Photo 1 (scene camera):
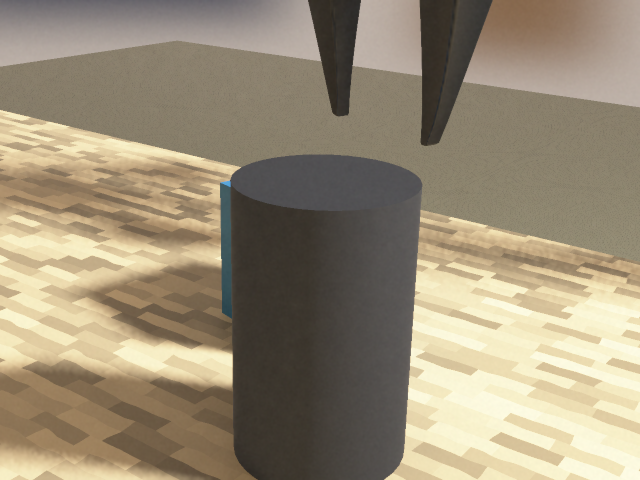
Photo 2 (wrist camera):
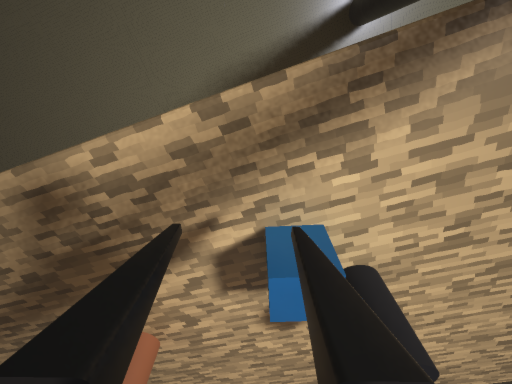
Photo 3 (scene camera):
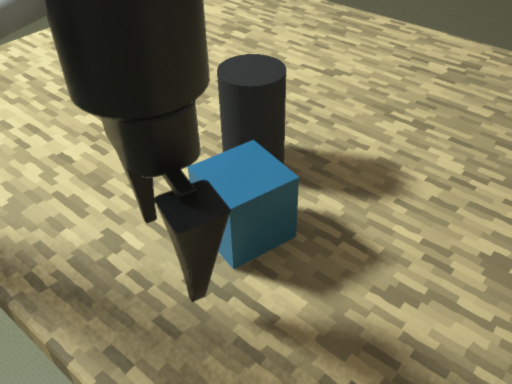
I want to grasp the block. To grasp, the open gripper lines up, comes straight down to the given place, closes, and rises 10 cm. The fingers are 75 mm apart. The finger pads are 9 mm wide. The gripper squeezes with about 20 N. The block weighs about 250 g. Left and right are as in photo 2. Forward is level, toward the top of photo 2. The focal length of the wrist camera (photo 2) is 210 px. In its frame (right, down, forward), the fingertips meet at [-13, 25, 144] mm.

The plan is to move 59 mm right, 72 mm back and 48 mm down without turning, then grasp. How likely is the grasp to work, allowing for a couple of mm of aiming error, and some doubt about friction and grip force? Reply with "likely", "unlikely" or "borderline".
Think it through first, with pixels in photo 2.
Open fingertips: [263, 252] and [334, 253]
Their height above the table: 24 mm
Way in: clear.
The fingers overlap it by 43 mm from their tips.
Width at the pads: 65 mm
Once gripped, the pads press on it head-on.
Weight: about 250 g
Center of mass: [298, 270], 15 mm horizontally from the middle of where it's gripped
The pads can hold that.
Answer: likely

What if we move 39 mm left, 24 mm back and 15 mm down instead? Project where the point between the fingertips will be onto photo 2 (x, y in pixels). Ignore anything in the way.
[190, 240]

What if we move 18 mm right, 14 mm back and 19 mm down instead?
[261, 227]
